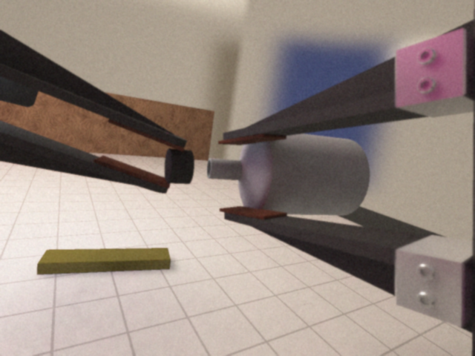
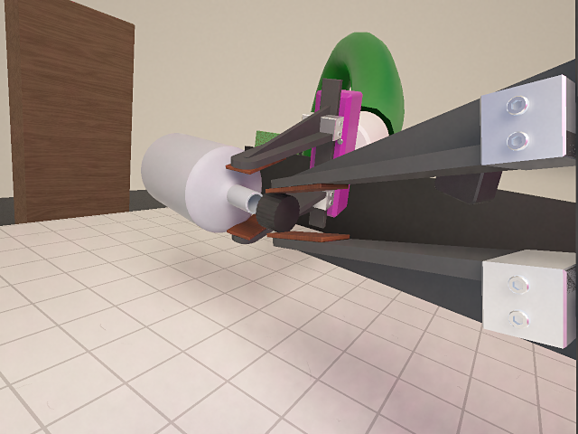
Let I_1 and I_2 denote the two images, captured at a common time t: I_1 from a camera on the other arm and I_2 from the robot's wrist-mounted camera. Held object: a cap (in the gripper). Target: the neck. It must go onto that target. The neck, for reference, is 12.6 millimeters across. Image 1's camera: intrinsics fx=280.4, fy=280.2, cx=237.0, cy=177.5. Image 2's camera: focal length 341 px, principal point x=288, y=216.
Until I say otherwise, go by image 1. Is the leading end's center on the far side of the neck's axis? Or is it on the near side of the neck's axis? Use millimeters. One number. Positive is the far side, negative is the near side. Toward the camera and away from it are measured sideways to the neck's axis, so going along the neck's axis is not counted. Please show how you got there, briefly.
Image 1: leading end at x=189, y=167, neck at x=208, y=168
Image 2: leading end at x=269, y=208, neck at x=255, y=203
Let g be the gap along the axis, d the offset away from image 1's camera, and s the offset downward in image 1
s ≈ 0.1 mm
In image 1 it looks 11.4 mm out along the axis: 0.98 g + 0.22 d = 11.4
In image 2 it looks 8.0 mm out along the axis: 0.65 g - 0.66 d + 0.38 s = 8.0
Solving: g = 11.7 mm, d = -0.5 mm
So: -0.5
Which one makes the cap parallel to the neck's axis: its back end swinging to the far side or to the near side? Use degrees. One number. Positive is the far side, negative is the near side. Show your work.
If it were straight, the cap would be seen about 81° from end-on
It's seen about 74° from end-on
Its back end leans 81 - 74 = 7° to the near side, so its leading end points to the far side
So: 7
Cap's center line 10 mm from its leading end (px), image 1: x=172, y=166
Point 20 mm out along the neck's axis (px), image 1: x=175, y=166
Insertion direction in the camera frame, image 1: [0.95, 0.05, 0.32]
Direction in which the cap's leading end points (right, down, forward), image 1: [0.90, 0.04, 0.43]
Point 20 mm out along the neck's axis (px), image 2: x=278, y=213
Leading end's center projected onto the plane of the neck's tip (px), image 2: x=256, y=203
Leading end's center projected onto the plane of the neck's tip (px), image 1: x=209, y=168
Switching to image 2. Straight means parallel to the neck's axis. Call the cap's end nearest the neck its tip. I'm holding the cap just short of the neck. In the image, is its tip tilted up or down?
Down
